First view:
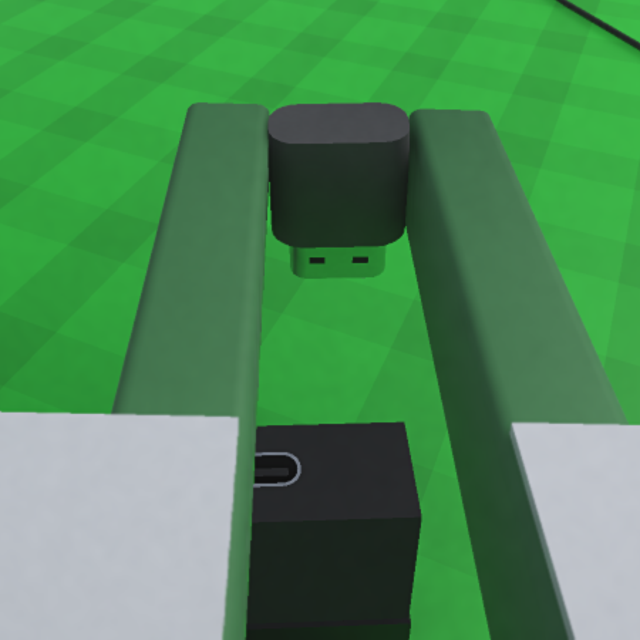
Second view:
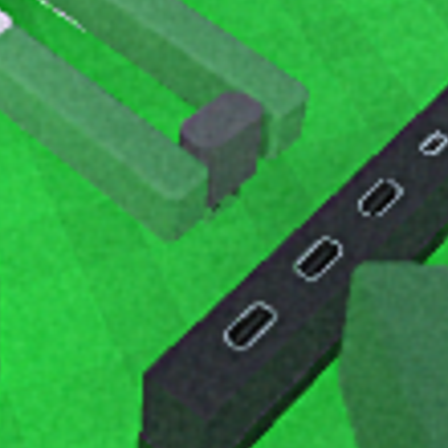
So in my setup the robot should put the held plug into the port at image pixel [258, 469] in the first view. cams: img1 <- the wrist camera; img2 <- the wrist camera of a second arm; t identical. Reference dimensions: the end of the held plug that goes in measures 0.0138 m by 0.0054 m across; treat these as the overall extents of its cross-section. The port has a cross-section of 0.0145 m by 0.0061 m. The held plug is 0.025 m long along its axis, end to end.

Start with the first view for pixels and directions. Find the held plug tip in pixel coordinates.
(337, 266)
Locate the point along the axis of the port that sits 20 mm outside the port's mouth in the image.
(256, 393)
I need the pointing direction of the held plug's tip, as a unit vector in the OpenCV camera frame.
[0.02, 0.84, 0.54]
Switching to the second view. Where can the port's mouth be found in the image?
(250, 325)
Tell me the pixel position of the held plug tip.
(214, 204)
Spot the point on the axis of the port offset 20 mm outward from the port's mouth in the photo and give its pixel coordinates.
(258, 279)
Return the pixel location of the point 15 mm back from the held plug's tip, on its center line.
(219, 154)
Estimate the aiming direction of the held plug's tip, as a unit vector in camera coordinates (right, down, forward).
[0.00, 0.62, 0.78]
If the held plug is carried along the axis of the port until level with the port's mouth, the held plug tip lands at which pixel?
(198, 341)
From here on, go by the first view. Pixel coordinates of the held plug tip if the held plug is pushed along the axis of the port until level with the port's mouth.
(328, 498)
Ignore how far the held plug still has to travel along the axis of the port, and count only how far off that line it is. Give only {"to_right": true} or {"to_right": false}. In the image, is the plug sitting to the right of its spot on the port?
{"to_right": true}
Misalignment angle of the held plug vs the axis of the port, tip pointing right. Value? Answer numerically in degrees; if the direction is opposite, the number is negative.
2
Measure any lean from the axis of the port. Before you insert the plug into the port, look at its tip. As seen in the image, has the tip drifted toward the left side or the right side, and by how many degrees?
The right side, 2 degrees
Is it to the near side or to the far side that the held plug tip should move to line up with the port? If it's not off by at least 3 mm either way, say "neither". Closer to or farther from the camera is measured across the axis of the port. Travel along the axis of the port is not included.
Far side
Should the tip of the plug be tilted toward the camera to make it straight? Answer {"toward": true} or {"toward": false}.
{"toward": true}
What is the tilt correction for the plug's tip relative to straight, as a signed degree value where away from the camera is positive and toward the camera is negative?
-2°
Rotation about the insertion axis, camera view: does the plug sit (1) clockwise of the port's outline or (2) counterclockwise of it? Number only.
1
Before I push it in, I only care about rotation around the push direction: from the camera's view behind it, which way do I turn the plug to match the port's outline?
Counterclockwise
